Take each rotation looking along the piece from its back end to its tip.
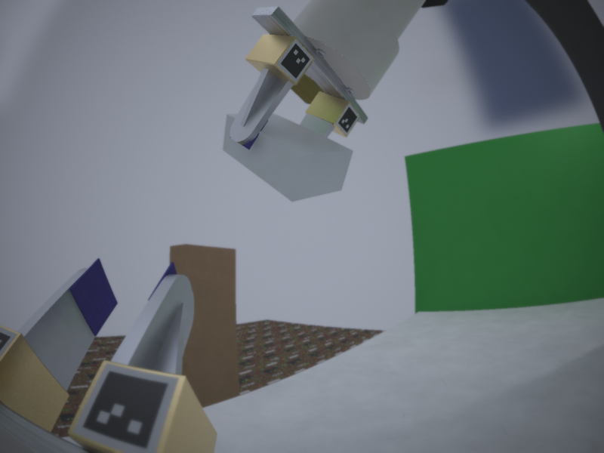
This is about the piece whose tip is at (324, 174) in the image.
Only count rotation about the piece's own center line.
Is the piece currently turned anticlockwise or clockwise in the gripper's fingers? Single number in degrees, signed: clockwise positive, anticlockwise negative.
30
